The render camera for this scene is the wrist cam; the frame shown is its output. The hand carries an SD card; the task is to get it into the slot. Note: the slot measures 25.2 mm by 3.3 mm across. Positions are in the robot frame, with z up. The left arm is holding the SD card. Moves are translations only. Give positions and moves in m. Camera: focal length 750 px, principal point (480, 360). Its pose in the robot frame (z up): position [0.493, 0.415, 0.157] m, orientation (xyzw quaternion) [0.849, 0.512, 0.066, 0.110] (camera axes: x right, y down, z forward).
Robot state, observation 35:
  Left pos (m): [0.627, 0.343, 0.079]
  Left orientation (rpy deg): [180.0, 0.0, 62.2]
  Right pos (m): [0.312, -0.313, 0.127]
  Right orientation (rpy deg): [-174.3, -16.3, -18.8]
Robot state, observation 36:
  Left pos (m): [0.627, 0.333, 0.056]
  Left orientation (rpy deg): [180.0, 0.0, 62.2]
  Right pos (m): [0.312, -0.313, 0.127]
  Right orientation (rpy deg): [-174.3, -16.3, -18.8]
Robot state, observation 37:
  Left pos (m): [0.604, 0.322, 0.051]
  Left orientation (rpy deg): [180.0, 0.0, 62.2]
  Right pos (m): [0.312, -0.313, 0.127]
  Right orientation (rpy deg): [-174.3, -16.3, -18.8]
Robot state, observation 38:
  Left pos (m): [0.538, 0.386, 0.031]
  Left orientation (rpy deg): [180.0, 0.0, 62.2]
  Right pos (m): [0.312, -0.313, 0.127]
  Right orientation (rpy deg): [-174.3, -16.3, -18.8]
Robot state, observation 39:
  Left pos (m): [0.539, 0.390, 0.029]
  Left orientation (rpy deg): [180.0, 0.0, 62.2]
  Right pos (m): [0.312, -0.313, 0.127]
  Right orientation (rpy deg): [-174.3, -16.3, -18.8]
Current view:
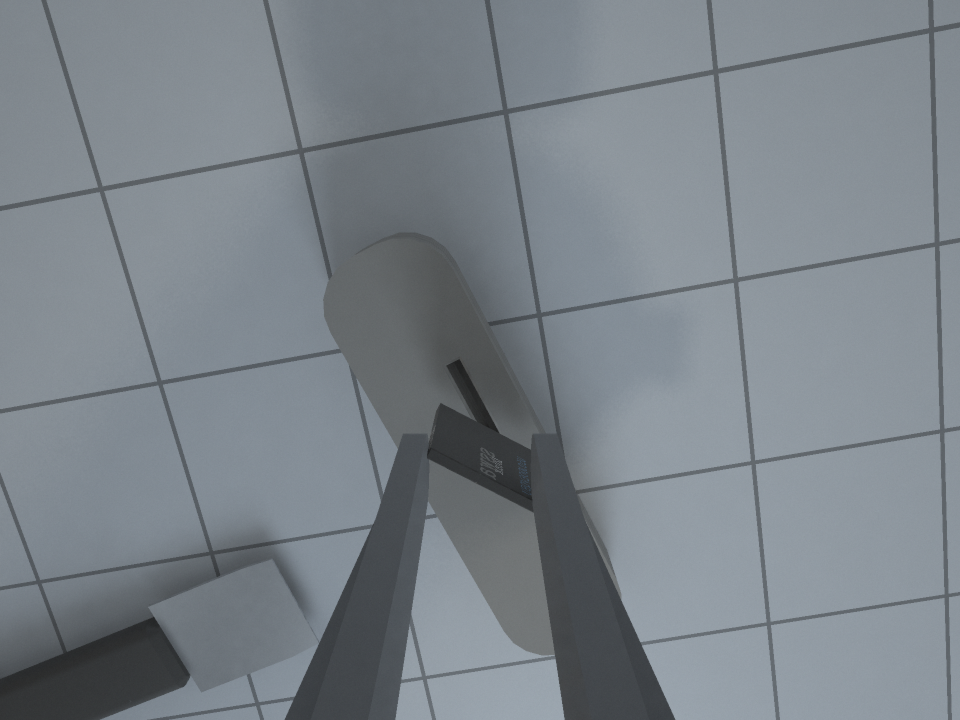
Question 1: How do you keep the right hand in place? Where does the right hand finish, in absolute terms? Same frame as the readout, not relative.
[0.312, -0.313, 0.127]
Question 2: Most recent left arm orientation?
[180.0, 0.0, 62.2]
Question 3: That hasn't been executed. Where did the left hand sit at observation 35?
[0.627, 0.343, 0.079]
